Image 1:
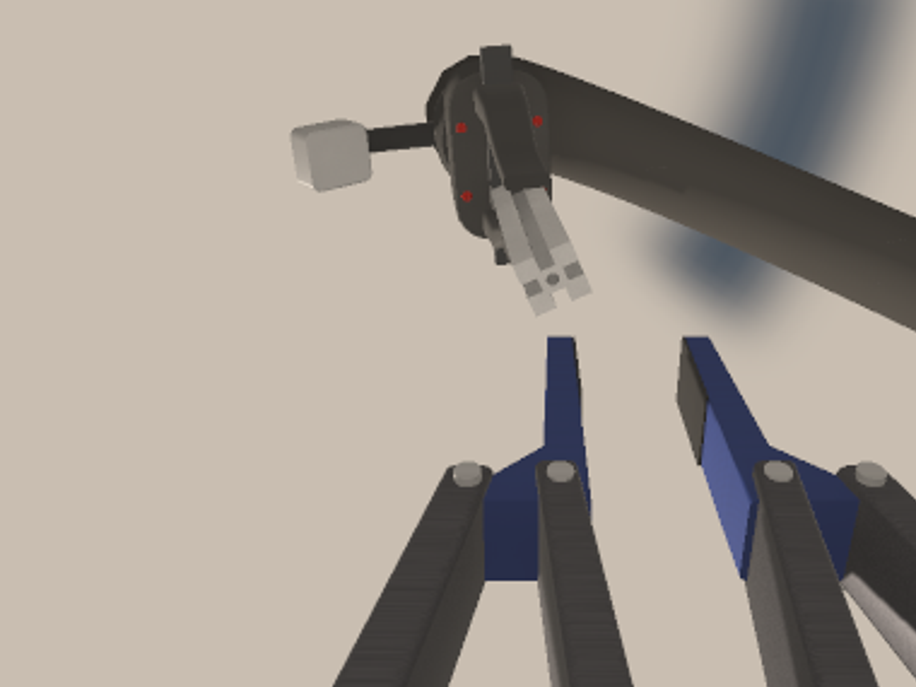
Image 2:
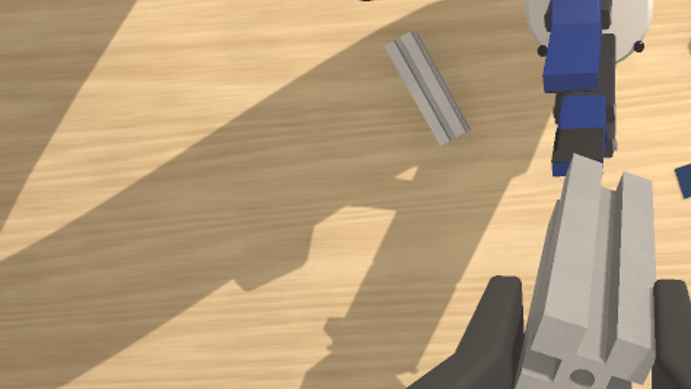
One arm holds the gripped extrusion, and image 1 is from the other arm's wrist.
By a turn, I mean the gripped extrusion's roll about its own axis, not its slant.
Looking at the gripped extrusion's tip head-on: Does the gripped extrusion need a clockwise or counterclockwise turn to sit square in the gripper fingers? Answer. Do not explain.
Clockwise
